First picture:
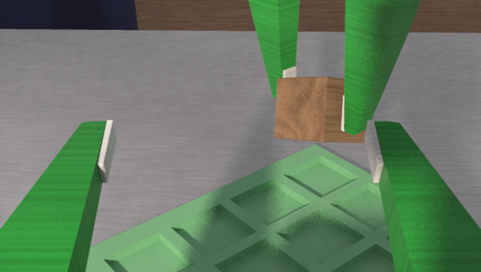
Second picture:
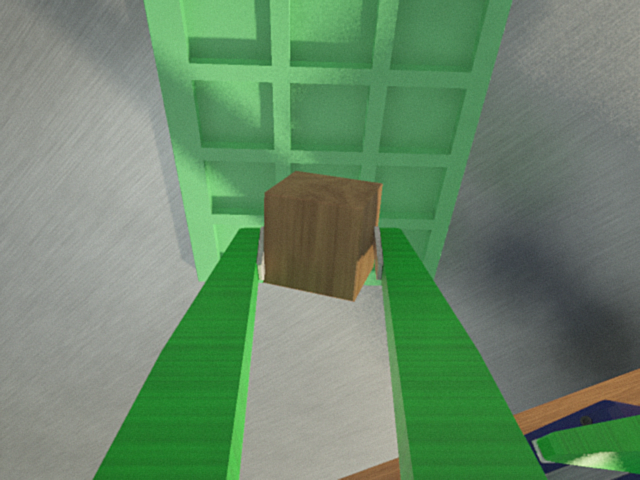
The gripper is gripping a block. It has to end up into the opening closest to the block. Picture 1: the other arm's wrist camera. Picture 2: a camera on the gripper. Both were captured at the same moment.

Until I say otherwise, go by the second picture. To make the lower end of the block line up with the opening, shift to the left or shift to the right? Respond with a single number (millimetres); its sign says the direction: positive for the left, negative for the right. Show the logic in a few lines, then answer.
Leading end at [335, 218], opening at [328, 119]
Gap along the axis ≈ 49.9 mm
Pushed straight in, it lands at [332, 128]
Its miss has a component of 4.0 px to the right
Scale that way ≈ 2.73 px/mm
Offset = 4.0 / 2.73 = 1.5 mm
Final answer: 1.5
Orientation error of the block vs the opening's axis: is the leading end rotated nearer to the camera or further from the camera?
further
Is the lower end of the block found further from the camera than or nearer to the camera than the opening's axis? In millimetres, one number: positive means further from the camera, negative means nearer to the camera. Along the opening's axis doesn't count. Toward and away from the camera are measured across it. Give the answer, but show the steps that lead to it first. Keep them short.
The second picture: leading end at [335, 218], opening at [328, 119]
The first picture: leading end at [321, 140], opening at [320, 234]
Let g be the gap along the axis, d the offset away from the second picture's camera, and s the offset to the right in the second picture
s ≈ 1.5 mm
In the second picture it looks 29.1 mm out along the axis: 0.52 g + 0.85 d - 0.01 s = 29.1
In the first picture it looks 36.8 mm out along the axis: 0.78 g - 0.48 d - 0.4 s = 36.8
Solving: g = 50.1 mm, d = 3.6 mm
Final answer: 3.6
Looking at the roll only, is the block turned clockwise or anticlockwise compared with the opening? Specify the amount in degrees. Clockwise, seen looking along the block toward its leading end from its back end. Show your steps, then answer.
Across its leading end, its midline runs from [294, 211] to [378, 225]
Matched to the opening, that would run from [294, 210] to [377, 227]
So it's rolled about 2° anticlockwise
Final answer: anticlockwise, 2 degrees
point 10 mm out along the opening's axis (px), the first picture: [320, 216]
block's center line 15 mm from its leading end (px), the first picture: [323, 102]
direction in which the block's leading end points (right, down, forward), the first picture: [-0.05, 1.00, 0.02]
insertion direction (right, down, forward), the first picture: [0.03, 0.87, 0.49]
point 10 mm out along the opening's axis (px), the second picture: [328, 134]
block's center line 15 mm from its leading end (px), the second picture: [320, 236]
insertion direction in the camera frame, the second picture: [0.00, -0.70, 0.71]
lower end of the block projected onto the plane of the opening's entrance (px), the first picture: [317, 239]
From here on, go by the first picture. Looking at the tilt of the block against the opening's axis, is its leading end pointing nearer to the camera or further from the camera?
nearer
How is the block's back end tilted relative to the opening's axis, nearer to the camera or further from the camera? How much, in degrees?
further, 28 degrees
